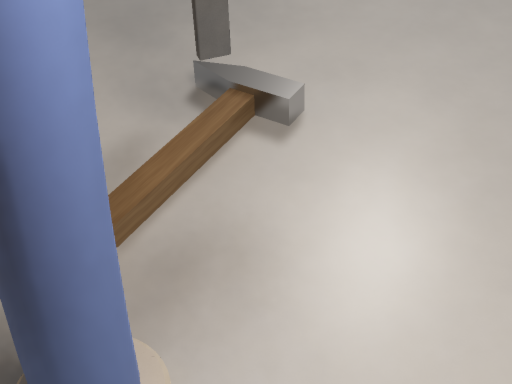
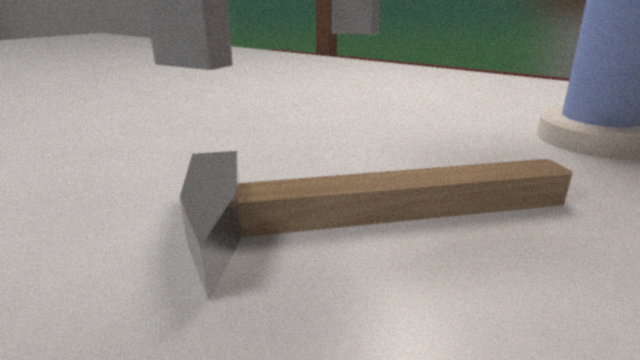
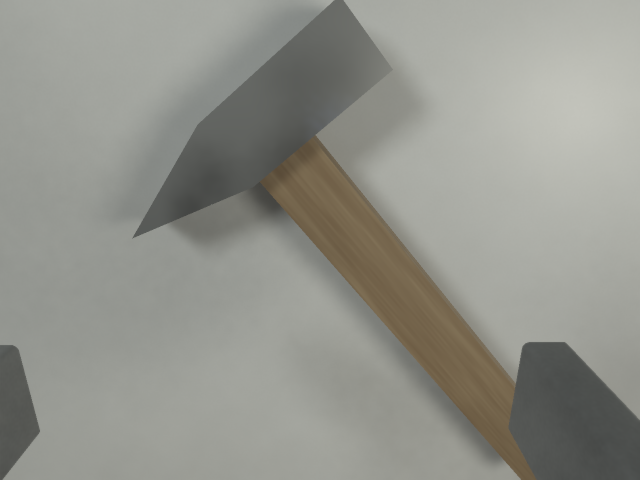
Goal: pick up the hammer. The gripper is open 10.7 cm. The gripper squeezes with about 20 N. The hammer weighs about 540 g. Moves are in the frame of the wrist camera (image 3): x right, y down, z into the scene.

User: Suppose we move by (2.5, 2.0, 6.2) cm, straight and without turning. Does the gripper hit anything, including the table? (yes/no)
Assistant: no

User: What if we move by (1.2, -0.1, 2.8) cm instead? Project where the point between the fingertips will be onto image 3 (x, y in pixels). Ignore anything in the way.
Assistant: (326, 353)

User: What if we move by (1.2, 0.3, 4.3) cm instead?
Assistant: (325, 354)

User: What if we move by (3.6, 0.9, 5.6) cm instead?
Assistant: (395, 362)

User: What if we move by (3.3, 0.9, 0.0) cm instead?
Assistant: (422, 430)

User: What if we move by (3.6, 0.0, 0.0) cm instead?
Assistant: (437, 389)

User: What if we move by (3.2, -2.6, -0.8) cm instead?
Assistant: (424, 275)

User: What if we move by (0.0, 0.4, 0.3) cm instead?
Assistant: (274, 402)
